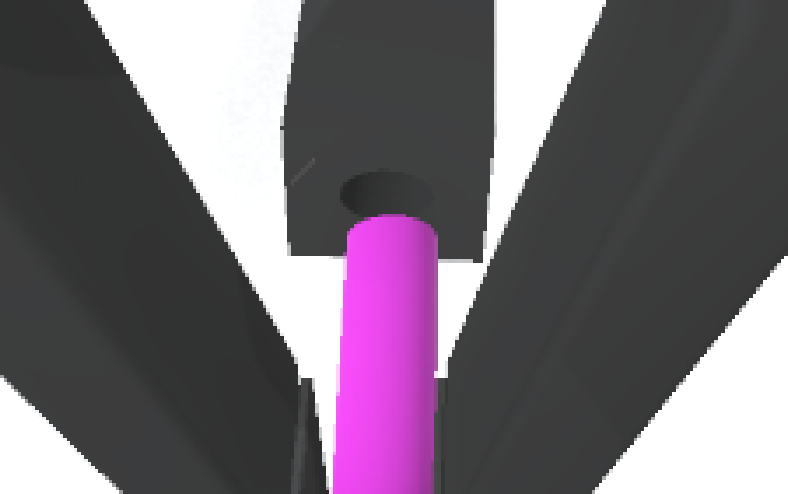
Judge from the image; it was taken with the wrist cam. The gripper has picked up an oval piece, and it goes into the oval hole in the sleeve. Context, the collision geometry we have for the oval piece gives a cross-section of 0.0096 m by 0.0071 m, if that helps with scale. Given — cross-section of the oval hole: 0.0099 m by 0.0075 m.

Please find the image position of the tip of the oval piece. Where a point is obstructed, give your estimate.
(392, 237)
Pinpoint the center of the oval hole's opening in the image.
(386, 196)
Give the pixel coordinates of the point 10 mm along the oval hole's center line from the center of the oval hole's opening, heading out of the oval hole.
(381, 262)
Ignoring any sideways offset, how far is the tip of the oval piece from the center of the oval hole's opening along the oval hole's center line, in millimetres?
3.6 mm
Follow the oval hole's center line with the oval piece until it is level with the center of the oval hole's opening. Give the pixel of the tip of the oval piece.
(393, 214)
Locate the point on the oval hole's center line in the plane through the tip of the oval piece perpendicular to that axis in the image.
(384, 219)
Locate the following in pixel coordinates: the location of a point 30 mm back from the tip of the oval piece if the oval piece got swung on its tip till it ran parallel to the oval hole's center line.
(377, 461)
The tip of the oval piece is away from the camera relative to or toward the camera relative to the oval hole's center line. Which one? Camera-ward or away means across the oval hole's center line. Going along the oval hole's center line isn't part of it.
Away
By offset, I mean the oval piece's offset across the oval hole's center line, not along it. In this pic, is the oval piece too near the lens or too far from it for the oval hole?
Too far
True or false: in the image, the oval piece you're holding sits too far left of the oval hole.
False
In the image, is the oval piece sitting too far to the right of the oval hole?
Yes
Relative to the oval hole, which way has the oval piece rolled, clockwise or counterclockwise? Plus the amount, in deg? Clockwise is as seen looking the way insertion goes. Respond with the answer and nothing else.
Counterclockwise, 3°
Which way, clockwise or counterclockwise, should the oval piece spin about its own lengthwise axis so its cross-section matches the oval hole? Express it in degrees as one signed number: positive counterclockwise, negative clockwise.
-3
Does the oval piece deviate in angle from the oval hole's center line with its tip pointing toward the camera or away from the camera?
Away
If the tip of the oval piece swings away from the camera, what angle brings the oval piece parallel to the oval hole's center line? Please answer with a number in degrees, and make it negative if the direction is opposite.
-2
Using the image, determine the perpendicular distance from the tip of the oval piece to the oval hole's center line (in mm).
2.8 mm
